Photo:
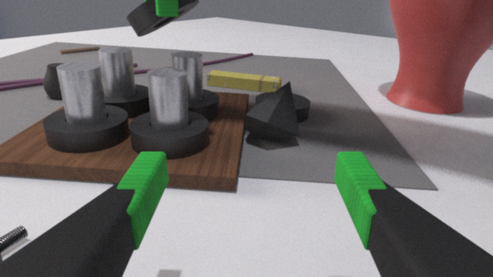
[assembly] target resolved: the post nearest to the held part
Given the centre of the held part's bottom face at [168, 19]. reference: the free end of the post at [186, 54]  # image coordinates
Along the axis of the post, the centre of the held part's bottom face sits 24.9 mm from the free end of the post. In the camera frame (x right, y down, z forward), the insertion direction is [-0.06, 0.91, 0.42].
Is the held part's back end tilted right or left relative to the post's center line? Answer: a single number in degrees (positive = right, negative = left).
-30.1

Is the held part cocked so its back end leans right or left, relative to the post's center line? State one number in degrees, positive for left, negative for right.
+30.1

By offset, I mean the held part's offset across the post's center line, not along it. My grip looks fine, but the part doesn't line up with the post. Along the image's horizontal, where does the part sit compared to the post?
To the left of it.

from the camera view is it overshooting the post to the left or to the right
to the left

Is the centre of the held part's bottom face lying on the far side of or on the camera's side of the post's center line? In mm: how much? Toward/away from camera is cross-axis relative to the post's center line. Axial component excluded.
Unclear from this view: probably between 6.0 mm to the camera's side and 9.0 mm to the far side. A closer look or another angle would help.

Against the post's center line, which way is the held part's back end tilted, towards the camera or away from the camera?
away

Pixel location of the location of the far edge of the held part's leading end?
[172, 21]

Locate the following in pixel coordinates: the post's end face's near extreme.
[187, 57]

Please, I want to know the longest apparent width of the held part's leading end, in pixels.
71

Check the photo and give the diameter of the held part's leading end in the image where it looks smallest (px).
8

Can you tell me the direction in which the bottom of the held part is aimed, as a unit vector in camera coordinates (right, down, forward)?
[0.48, 0.83, 0.29]

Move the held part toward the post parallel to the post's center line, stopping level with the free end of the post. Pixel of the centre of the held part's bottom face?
[170, 55]
